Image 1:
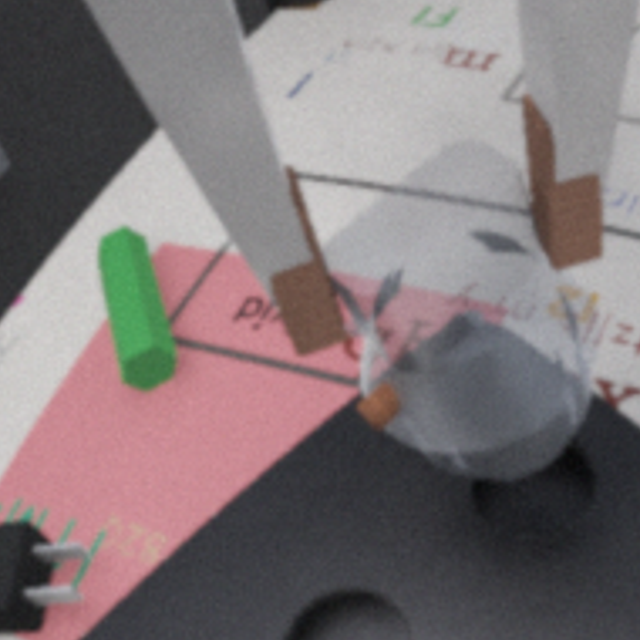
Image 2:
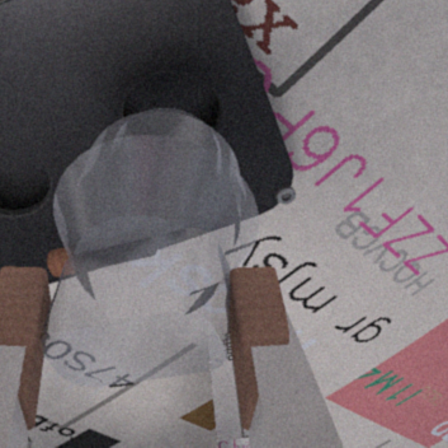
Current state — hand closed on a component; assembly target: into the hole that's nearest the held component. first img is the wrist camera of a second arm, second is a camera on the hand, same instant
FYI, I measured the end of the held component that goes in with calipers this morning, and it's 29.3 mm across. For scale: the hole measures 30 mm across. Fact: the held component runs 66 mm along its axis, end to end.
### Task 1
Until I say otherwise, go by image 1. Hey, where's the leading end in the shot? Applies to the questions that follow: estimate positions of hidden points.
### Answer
(510, 423)
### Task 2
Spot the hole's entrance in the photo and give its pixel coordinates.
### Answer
(532, 480)
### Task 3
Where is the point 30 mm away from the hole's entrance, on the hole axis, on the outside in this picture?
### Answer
(520, 406)
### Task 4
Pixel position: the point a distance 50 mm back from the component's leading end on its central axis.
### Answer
(446, 274)
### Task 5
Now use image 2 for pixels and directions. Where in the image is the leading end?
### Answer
(167, 153)
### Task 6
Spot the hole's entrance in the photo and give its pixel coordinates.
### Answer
(171, 117)
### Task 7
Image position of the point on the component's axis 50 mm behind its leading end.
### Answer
(142, 290)
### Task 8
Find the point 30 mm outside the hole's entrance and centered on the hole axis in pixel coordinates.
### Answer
(177, 175)
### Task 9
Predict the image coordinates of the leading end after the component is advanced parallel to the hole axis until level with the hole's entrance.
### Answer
(164, 111)
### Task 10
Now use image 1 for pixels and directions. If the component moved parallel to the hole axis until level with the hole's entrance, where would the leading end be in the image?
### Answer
(520, 478)
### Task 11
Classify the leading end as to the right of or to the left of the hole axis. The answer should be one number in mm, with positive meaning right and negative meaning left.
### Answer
-2.7
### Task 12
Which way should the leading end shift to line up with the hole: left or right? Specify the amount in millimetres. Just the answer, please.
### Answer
Right, 2.7 mm
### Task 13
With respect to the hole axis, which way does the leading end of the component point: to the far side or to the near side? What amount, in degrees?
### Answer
Far side, 2°
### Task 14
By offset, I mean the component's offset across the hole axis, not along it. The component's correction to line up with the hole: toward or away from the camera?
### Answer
Toward
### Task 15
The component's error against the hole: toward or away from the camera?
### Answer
Away
